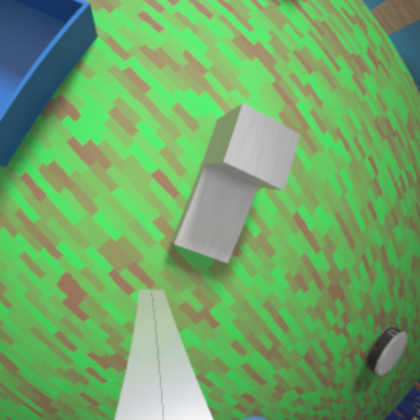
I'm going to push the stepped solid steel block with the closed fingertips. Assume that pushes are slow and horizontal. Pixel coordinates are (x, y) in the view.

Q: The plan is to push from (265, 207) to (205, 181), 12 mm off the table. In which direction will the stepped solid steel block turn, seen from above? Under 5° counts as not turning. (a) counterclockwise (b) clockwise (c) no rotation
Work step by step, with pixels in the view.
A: In the view, it goes mostly left.
The center of mass is at (238, 169). Projected to the push's height, it's at (233, 169).
The push's line passes below the center of mass.
Pushing left, below the center of mass, turns it clockwise.
Answer: b
